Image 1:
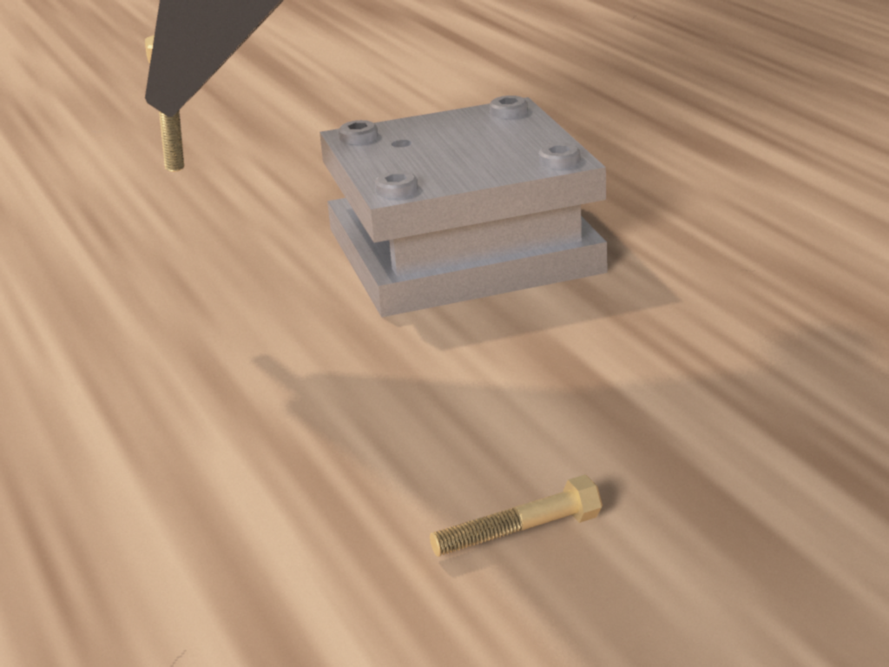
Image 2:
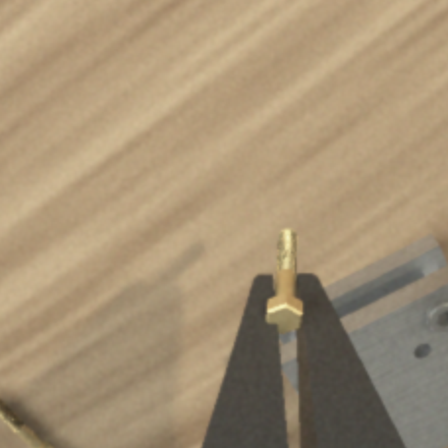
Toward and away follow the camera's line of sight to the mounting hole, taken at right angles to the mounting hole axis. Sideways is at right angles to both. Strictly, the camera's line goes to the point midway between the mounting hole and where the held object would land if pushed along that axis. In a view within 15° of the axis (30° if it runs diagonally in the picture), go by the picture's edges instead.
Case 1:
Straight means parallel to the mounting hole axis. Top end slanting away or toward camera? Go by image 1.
toward
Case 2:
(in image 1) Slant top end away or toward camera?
away
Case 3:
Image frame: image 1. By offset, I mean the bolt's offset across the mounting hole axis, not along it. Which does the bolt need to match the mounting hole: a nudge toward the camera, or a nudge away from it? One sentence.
It needs a nudge away from the camera.
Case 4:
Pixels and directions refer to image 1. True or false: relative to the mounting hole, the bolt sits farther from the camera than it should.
False
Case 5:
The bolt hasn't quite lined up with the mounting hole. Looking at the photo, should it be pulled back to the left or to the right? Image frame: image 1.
It should be pulled back to the right.
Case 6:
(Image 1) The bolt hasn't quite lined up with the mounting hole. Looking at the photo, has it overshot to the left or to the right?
It has overshot to the left.
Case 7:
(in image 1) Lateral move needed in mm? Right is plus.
36 mm
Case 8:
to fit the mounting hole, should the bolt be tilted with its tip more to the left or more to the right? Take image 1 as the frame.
right
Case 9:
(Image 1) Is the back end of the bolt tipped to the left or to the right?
right
